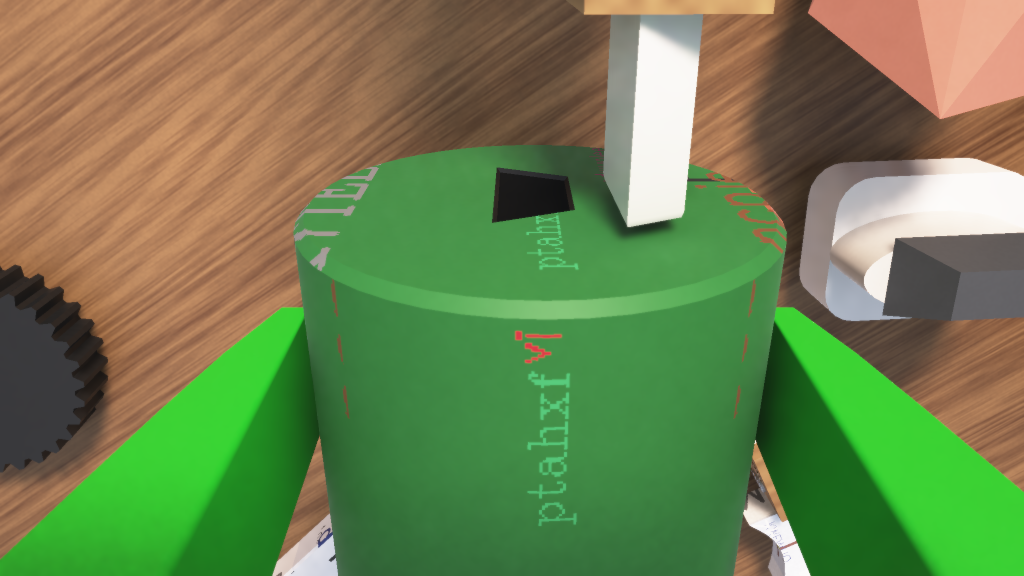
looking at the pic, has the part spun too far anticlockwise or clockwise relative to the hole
anticlockwise

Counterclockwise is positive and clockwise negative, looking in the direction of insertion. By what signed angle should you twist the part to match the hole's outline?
-2°

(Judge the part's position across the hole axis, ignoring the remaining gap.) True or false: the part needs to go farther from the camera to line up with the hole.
True

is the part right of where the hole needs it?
yes
